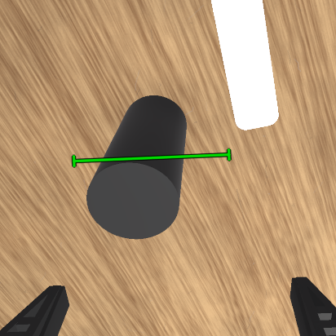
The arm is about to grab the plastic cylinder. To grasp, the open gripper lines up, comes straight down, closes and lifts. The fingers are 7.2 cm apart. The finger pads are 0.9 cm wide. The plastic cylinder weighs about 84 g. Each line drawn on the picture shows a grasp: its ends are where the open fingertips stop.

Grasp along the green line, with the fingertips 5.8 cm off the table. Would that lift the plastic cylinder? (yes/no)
yes
